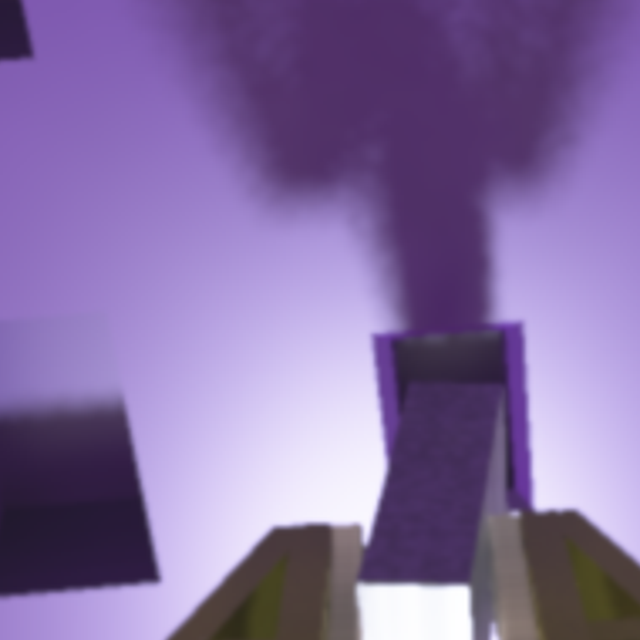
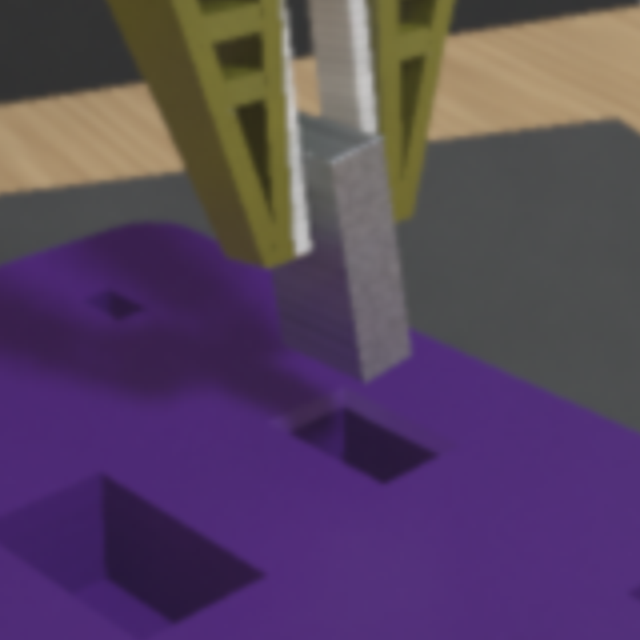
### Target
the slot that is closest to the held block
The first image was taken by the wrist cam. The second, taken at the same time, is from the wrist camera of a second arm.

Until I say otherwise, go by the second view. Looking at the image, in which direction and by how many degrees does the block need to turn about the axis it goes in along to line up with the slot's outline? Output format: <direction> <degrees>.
counterclockwise 2.2
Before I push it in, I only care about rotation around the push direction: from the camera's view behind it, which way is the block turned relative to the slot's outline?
Clockwise
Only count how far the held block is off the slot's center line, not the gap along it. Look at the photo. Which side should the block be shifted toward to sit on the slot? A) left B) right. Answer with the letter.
B
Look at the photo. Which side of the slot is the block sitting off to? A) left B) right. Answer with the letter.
A
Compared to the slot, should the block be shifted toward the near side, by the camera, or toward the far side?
Toward the near side, 2.3 mm.
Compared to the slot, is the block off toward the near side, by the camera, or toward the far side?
Toward the far side, 2.3 mm.
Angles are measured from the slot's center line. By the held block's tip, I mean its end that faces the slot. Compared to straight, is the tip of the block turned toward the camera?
No
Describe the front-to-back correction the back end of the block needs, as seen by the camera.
Leaning away from the camera
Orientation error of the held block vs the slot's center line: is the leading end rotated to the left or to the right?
Right
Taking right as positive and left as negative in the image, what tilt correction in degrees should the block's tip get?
-8.4°
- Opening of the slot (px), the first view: (455, 425)
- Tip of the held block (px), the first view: (459, 459)
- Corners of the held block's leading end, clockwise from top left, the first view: (409, 381), (503, 383), (506, 534), (417, 532)
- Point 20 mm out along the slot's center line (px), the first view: (468, 552)
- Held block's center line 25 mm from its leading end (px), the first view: (425, 629)
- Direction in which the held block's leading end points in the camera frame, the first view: [0.09, -0.48, 0.87]
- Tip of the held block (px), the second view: (346, 350)
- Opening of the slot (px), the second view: (363, 433)
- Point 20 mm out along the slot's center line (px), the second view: (366, 292)
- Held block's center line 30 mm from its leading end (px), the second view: (313, 136)
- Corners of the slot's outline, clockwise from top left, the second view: (284, 422), (344, 395), (442, 445), (383, 475)
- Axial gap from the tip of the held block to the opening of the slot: 10.8 mm
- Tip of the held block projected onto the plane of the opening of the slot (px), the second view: (345, 424)
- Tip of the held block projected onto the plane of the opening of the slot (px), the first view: (453, 396)
